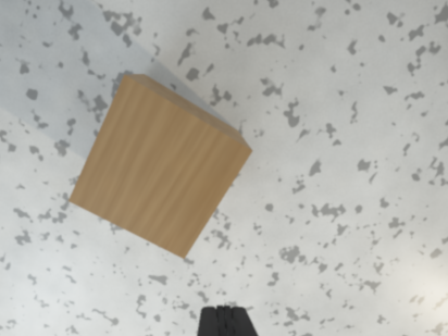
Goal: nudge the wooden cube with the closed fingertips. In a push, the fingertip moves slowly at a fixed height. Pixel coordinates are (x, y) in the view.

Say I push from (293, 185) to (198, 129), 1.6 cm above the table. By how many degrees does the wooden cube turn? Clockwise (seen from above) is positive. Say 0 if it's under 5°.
-33
